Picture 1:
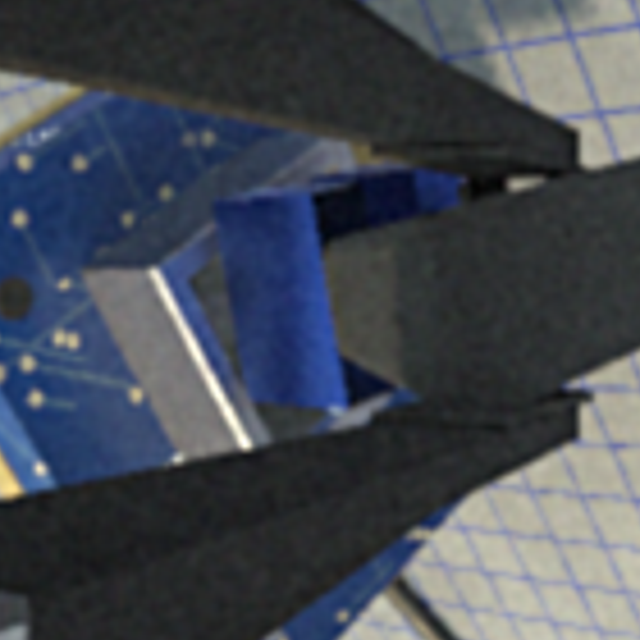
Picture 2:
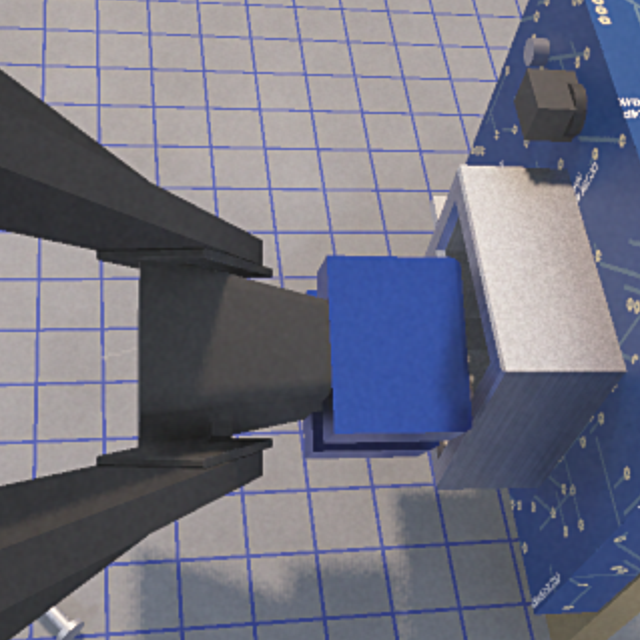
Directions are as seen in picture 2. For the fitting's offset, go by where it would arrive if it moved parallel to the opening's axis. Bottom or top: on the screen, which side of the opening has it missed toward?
bottom
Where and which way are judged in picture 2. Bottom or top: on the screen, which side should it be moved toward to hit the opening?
top
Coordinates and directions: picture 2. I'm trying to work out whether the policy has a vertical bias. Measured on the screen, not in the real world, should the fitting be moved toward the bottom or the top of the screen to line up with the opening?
Top
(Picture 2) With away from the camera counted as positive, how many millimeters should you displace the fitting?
3.0 mm
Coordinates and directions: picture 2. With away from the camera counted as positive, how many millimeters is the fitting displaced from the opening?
-3.0 mm
